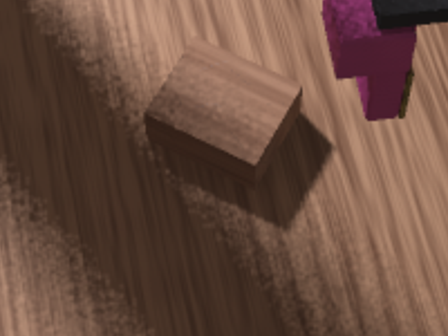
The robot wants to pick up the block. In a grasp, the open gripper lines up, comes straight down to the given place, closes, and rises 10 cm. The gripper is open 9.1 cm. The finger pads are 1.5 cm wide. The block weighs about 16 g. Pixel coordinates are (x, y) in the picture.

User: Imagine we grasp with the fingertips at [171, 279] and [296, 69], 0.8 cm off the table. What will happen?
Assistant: It's held firmly, and lifts cleanly.
